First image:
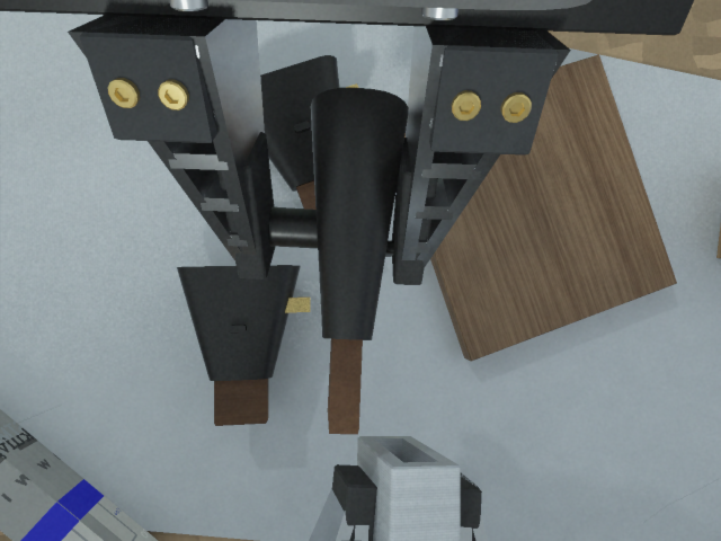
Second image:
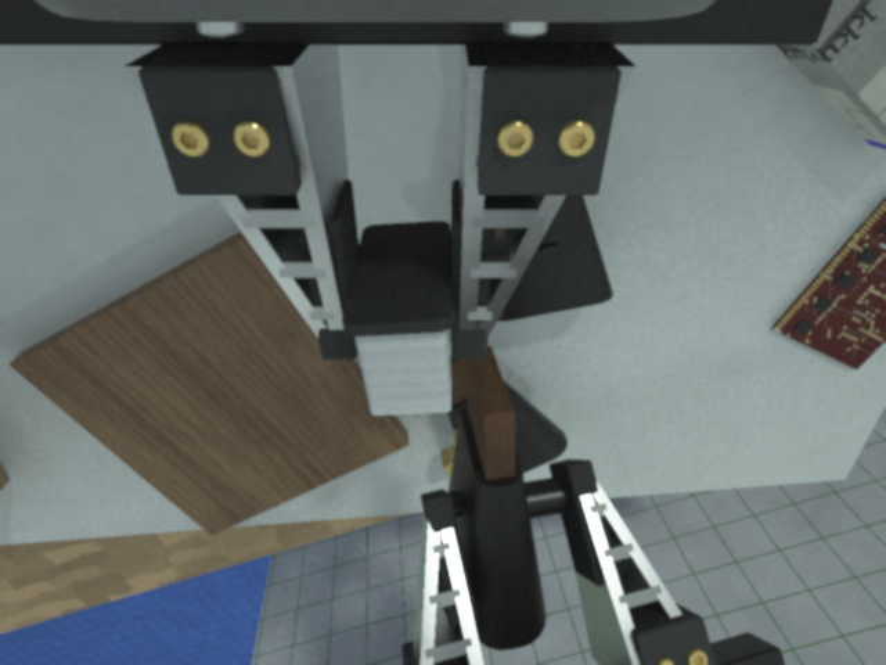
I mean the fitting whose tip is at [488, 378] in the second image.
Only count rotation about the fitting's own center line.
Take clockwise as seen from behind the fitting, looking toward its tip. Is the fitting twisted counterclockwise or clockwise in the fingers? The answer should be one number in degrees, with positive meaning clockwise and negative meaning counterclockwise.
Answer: -5

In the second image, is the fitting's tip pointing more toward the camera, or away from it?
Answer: toward

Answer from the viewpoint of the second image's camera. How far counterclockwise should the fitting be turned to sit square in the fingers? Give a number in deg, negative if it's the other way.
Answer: 5

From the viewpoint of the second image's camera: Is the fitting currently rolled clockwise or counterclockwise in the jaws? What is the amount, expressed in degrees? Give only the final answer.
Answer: clockwise, 5°
